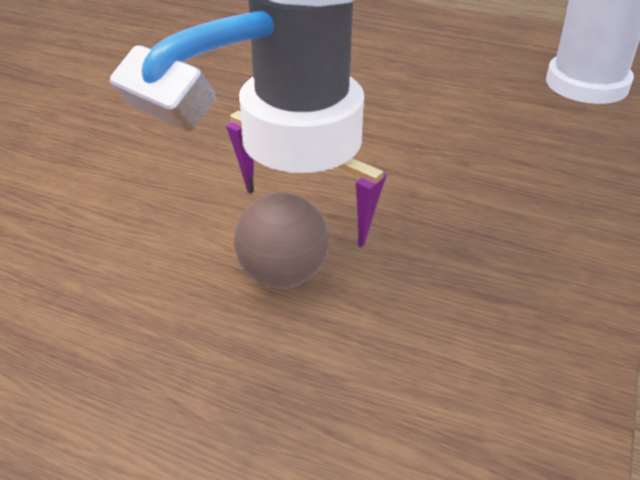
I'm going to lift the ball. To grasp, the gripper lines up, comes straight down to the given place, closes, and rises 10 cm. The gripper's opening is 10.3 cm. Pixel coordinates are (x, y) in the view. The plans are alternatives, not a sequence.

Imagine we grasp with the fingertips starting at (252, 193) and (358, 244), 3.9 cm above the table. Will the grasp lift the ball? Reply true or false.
false

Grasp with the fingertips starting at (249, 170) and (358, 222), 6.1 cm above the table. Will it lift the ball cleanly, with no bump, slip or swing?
No
